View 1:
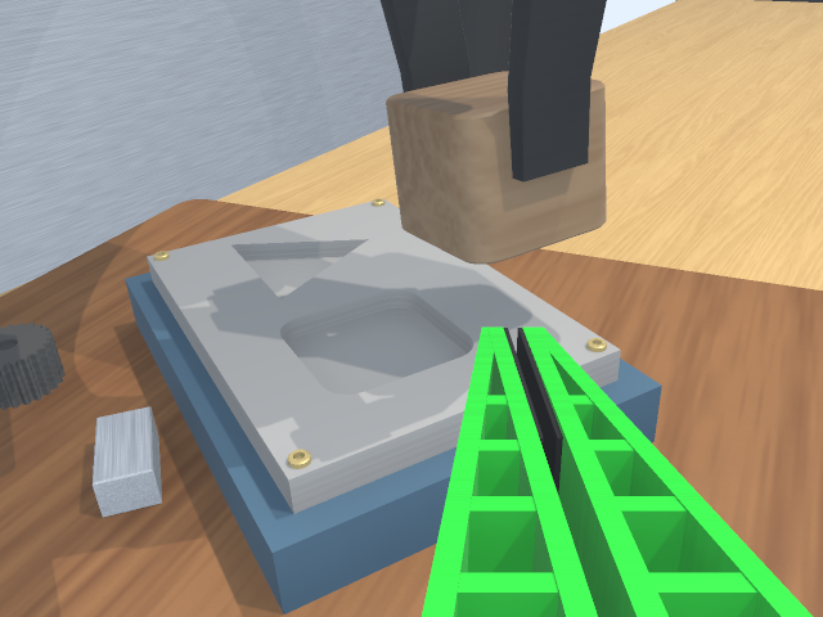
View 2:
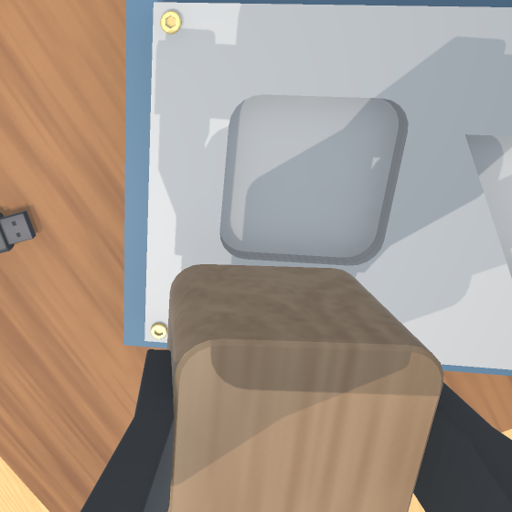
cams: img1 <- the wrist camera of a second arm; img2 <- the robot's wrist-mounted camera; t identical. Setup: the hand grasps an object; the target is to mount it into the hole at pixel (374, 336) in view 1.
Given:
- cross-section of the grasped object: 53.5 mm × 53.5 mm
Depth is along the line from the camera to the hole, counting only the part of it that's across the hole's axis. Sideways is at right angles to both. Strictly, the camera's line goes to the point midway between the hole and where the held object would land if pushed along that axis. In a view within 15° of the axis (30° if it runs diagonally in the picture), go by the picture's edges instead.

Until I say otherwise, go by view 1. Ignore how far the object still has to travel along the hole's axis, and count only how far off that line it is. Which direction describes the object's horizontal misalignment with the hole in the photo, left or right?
Right
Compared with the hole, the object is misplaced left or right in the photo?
Right
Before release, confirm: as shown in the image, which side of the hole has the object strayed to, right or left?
Right
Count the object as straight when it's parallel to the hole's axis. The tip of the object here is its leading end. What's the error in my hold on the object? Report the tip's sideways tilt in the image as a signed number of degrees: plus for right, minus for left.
4°
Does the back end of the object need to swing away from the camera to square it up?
No
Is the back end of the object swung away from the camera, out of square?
Yes
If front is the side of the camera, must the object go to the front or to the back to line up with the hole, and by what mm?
To the front, 7 mm.
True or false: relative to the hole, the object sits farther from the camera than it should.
True
